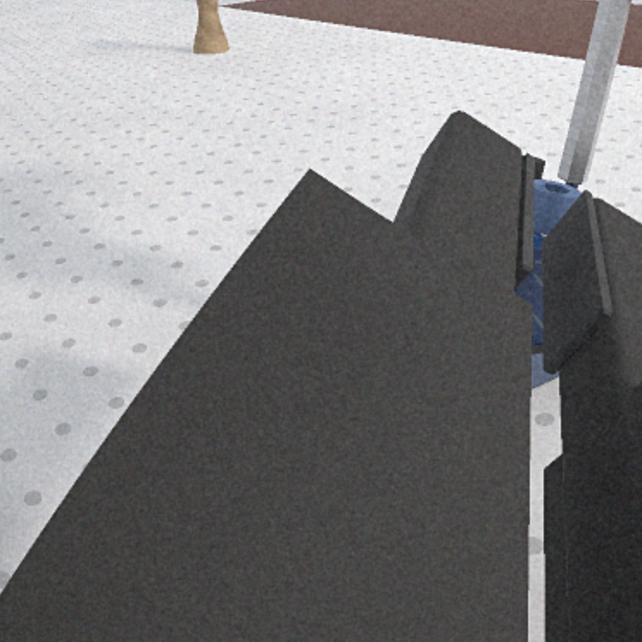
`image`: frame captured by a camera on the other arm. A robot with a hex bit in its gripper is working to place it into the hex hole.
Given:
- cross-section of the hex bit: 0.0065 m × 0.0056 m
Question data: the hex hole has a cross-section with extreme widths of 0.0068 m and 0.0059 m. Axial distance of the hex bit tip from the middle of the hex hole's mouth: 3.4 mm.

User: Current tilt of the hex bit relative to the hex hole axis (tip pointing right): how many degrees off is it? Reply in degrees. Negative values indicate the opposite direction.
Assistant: 0
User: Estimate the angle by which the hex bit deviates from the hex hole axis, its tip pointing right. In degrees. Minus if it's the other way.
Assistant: 0
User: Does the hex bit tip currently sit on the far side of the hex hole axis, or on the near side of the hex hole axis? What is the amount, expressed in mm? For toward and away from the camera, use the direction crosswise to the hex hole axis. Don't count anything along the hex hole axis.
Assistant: Near side, 3.4 mm
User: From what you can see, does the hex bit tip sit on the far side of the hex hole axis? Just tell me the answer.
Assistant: No
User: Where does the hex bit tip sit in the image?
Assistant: (571, 180)
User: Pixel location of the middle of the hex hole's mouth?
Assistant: (555, 188)
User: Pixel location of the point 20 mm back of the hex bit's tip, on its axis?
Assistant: (595, 86)
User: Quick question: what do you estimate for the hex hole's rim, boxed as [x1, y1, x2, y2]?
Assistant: [541, 183, 570, 193]
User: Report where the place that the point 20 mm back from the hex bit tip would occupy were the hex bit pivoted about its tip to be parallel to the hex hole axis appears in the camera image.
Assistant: (595, 86)
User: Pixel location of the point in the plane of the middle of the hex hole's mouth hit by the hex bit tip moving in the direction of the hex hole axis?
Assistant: (567, 195)
